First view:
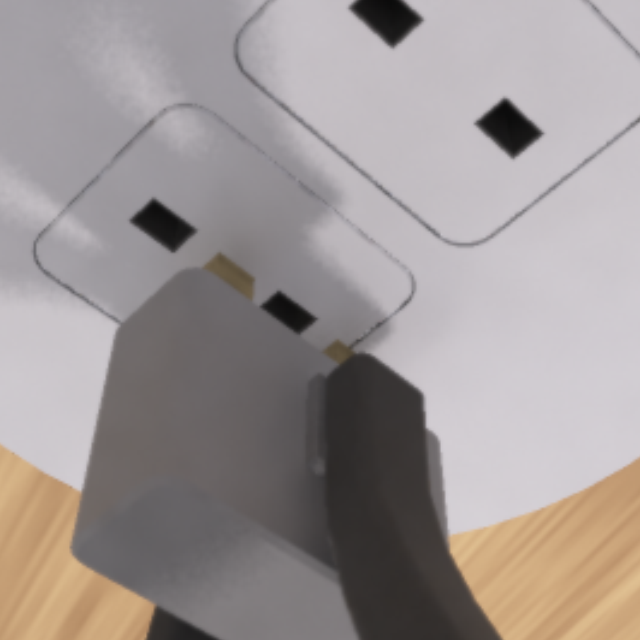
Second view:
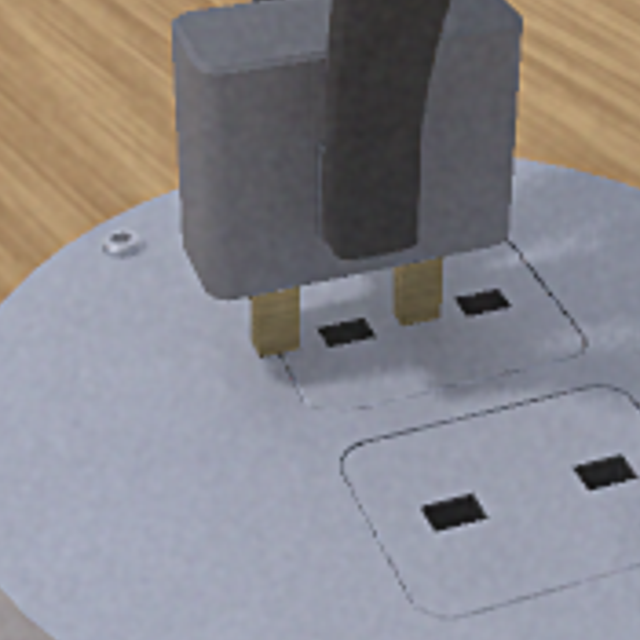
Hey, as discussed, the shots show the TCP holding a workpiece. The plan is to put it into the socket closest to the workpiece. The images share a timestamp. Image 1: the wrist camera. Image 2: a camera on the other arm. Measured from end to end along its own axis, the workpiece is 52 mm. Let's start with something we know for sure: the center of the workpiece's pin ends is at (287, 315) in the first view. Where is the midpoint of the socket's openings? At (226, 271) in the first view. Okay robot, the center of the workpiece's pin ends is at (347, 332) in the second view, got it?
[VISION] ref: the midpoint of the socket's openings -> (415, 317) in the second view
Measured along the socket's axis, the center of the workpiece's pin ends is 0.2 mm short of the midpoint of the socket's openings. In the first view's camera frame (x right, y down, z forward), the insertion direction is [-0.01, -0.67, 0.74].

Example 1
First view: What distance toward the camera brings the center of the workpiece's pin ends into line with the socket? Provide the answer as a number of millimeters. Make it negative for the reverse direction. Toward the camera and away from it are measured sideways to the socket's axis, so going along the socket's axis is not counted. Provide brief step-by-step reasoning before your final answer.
The first view: leading end at (287, 315), socket at (226, 271)
The second view: leading end at (347, 332), socket at (415, 317)
Let g be the gap along the axis, d the offset away from the first view's camera, and s the offset to the right in the first view
s ≈ 8.9 mm
In the first view it looks 5.0 mm out along the axis: 0.61 g + 0.8 d - 0.03 s = 5.0
In the second view it looks -10.1 mm across the axis (right is positive): -0.86 d - 0.5 s = -10.1
Solving: g = 0.0 mm, d = 6.6 mm
=> 6.6

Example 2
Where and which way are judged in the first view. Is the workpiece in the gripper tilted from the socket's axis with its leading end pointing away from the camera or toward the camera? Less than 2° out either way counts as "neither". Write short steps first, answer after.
Leading end at (287, 315)
50 mm back along its center line: (275, 594)
If it were straight, that would be at (272, 597)
The difference has a component of 3.2 px toward the camera
At about 5.66 px/mm, that's 3.2 / 5.66 = 0.6 mm
Its back end leans asin(0.6 / 50) = 1° that way, so its leading end points away from the camera
=> neither

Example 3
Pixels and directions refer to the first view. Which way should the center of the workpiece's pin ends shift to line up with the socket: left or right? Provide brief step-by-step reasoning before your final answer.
Leading end at (287, 315), socket at (226, 271)
Gap along the axis ≈ 0.2 mm
Pushed straight in, it lands at (287, 314)
Its miss has a component of 63.9 px right
Scale that way ≈ 7.21 px/mm
Offset = 63.9 / 7.21 = 8.9 mm
=> left

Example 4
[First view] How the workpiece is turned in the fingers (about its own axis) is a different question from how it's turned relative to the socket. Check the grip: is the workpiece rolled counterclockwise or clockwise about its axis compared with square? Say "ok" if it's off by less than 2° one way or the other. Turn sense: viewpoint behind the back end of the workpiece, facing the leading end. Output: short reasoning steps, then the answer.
Across its leading end, its midline runs from (210, 258) to (359, 367)
Square in the fingers, that would run from (210, 258) to (359, 367)
So it's rolled about 0°
=> ok
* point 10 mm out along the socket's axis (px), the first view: (221, 317)
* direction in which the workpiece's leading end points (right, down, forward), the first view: [-0.02, -0.66, 0.75]
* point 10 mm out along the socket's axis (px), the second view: (416, 262)
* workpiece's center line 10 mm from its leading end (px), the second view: (347, 277)
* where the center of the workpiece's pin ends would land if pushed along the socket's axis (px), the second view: (347, 333)

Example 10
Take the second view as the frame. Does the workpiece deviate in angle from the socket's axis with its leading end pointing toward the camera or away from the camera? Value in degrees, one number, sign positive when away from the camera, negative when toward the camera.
1
